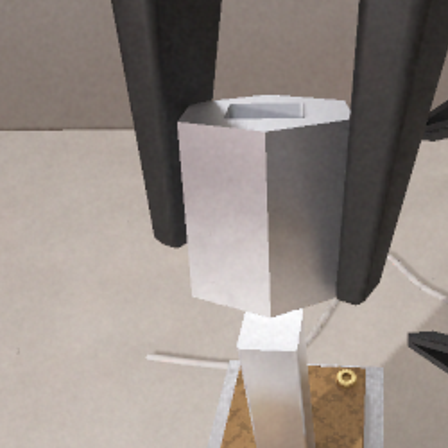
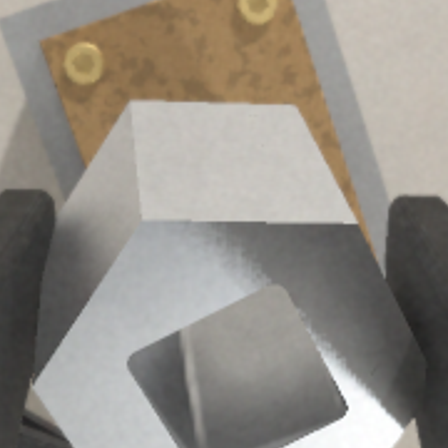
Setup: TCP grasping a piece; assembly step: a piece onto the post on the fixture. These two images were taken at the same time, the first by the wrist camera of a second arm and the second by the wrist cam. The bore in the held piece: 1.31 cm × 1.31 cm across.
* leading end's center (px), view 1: (271, 275)
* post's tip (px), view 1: (270, 327)
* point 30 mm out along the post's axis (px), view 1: (254, 213)
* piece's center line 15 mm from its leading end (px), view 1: (269, 197)
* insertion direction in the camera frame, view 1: [0.08, 0.79, 0.60]
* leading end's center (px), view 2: (206, 235)
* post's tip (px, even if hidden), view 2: (251, 263)
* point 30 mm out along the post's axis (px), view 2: (272, 313)
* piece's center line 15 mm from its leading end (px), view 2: (221, 301)
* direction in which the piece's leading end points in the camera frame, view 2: [-0.12, -0.43, 0.90]
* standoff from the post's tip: 21.7 mm
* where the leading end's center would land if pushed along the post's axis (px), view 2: (201, 210)
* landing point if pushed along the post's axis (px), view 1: (281, 356)

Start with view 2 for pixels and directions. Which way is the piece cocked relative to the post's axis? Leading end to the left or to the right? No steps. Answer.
left

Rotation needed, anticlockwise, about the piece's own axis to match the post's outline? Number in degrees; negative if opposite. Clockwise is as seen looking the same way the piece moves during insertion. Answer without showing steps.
-9

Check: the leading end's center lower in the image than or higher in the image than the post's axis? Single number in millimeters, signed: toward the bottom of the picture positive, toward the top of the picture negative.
-6.2

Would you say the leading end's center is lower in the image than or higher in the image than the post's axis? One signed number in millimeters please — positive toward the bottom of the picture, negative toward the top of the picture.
-6.2

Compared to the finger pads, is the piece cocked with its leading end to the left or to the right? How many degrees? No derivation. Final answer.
6 deg left

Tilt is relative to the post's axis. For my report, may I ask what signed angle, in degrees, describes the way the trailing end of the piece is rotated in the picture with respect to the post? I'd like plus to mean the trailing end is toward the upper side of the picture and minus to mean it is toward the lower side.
-15°

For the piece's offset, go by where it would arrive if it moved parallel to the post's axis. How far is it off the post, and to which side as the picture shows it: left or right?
5.8 mm to the left

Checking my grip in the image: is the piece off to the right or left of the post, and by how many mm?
Left, 5.8 mm

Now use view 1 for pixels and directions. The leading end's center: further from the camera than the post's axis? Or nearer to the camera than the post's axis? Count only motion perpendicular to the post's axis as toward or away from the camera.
nearer

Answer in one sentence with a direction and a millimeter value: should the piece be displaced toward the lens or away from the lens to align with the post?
It should be displaced 8.4 mm away from the lens.
